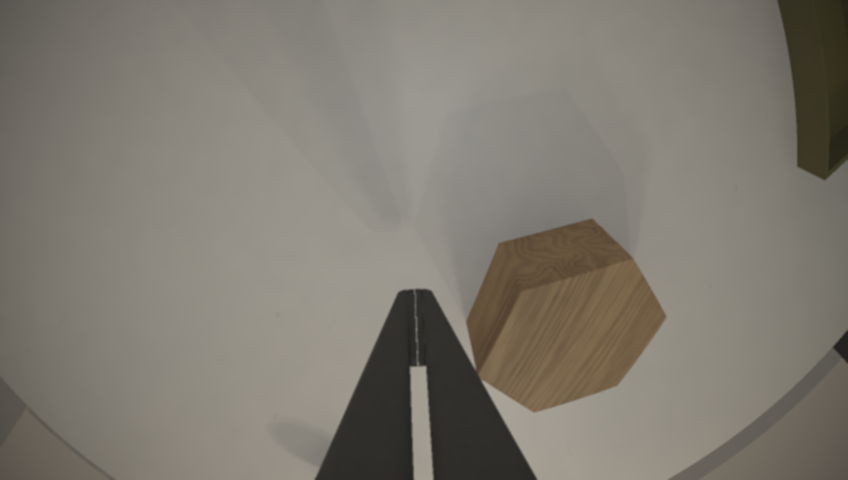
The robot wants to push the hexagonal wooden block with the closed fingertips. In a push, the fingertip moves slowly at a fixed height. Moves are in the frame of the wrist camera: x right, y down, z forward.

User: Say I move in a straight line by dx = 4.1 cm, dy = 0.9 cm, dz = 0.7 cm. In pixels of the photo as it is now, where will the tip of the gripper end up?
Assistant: (516, 311)

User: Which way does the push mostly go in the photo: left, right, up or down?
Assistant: right

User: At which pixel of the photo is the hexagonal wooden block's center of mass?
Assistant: (565, 321)

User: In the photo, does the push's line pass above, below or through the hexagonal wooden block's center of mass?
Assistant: Through it

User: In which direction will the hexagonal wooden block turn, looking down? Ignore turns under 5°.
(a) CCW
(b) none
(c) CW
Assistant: b

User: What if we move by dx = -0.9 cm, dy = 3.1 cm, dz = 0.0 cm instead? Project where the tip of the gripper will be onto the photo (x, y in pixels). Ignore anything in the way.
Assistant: (393, 371)
